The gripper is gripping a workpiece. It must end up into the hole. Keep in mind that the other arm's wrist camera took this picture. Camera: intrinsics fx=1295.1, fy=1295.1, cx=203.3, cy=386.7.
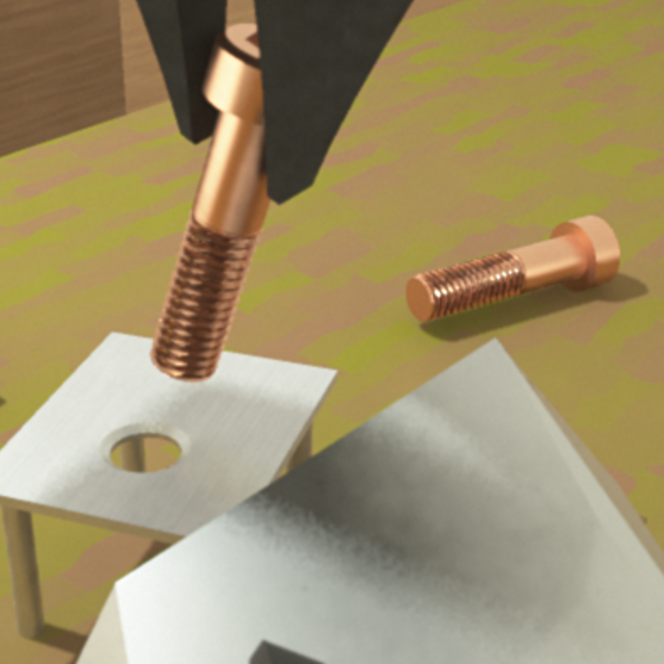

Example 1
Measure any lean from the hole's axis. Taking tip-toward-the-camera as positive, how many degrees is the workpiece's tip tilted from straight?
-4 degrees
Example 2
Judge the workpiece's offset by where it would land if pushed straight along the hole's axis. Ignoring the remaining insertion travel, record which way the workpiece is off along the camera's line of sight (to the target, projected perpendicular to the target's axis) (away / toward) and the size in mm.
Away, 5.0 mm
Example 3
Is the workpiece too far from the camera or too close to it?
Too far from the camera, by 5.0 mm.
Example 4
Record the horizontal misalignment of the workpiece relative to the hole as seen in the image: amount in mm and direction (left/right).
7.2 mm right
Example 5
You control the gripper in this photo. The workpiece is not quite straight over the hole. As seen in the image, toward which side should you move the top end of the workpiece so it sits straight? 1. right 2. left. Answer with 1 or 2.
2
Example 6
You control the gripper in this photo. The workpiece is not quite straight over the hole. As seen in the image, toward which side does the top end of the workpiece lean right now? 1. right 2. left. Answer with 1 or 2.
1
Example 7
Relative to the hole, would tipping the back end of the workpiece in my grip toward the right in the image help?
No
